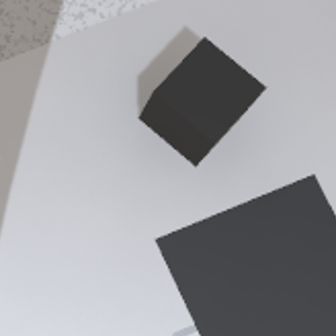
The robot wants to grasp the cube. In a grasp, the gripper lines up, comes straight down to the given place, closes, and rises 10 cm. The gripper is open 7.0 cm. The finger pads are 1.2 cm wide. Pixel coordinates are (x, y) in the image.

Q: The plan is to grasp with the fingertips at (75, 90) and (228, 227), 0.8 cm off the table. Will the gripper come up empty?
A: Yes.
